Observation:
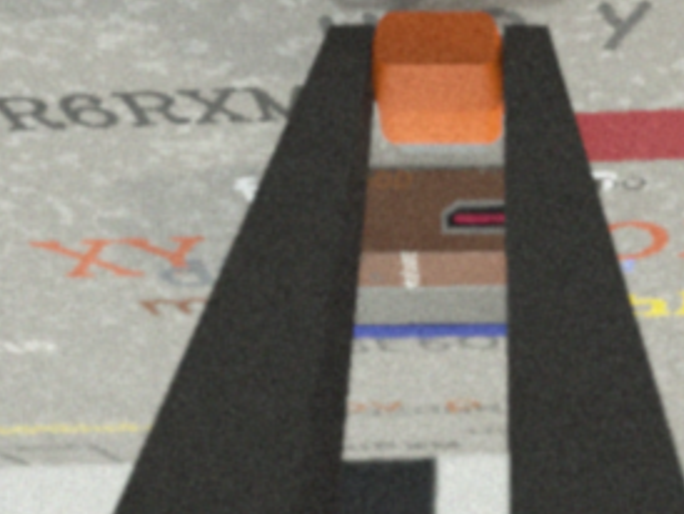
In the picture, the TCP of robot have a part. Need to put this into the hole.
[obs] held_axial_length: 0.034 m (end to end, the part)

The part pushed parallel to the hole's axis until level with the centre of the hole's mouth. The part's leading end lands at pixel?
[450, 231]
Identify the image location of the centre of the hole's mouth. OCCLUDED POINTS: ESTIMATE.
[482, 216]
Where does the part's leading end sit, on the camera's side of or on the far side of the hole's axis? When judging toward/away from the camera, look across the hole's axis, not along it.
camera's side
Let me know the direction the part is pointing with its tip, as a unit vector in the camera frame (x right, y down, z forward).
[0.00, 0.51, 0.86]
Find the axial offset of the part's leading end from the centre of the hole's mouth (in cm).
4.2
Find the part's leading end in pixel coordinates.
[443, 140]
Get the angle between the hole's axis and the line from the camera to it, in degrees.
22
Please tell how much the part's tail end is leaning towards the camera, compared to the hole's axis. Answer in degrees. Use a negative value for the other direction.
0
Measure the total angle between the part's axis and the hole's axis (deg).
0
